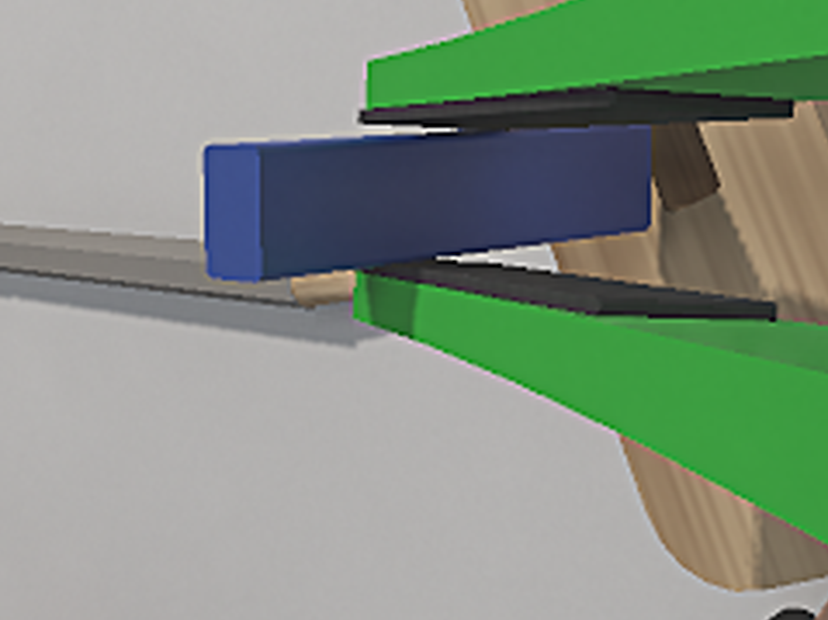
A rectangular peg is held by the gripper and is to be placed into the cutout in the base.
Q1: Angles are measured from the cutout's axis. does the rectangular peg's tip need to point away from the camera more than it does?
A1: no

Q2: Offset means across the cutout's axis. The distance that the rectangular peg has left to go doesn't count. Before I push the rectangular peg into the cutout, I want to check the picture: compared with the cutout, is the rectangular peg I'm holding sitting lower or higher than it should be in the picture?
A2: lower

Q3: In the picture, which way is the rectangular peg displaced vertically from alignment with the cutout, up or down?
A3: Down

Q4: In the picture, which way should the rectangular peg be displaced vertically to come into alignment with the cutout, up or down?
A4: Up

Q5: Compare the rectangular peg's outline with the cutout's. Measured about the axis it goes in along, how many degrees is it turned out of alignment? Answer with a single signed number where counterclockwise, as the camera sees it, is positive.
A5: -25 degrees

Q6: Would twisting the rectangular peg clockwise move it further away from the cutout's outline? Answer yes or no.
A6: Yes

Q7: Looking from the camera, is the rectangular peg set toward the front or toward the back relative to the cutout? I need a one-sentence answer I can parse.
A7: It is set toward the back.

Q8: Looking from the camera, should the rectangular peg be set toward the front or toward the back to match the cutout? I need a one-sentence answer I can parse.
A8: It should be set toward the front.
